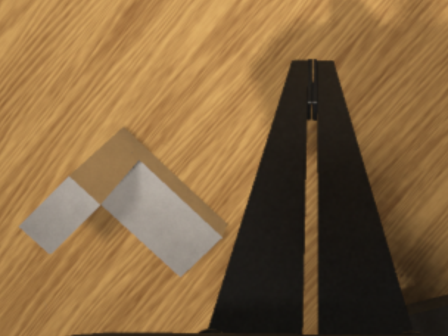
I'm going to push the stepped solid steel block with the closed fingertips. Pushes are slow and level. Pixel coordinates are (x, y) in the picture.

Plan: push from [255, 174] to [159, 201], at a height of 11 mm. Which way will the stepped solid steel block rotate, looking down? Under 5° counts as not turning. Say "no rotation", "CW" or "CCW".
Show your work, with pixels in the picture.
In the picture, it goes mostly left.
The center of mass is at [124, 196]. Projected to the push's height, it's at [131, 187].
The push's line passes below the center of mass.
Pushing left, below the center of mass, turns it clockwise.
Answer: CW
